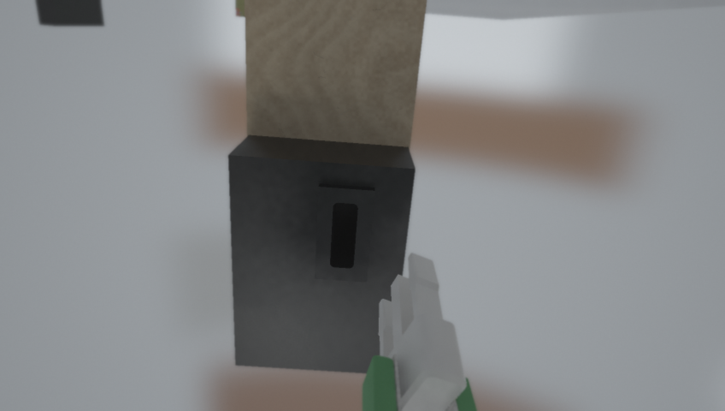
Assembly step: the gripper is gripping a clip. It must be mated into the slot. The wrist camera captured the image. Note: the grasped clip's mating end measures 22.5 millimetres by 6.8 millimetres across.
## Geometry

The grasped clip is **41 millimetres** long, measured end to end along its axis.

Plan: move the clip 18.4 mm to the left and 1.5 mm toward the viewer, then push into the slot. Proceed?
Not yet. Tilt the clip's rear end 9° toward the viewer, pivoting on its tip. Roll it 20° anticlockwise, as seen from its rear end. Then make that move, and push it straight in.

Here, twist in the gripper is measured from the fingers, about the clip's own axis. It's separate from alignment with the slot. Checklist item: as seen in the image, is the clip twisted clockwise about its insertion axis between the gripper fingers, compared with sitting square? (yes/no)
Yes

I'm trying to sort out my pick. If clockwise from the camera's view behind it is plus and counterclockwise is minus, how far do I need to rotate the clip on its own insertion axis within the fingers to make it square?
-8°

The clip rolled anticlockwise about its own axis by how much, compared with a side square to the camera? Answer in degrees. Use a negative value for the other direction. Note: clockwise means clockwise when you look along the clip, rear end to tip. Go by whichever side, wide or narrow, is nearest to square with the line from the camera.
-31
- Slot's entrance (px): (343, 236)
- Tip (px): (405, 282)
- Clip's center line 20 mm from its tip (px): (410, 337)
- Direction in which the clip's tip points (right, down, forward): [0.02, -0.51, 0.86]
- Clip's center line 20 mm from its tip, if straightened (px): (411, 327)
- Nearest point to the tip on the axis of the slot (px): (339, 279)
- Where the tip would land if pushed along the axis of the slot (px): (399, 239)
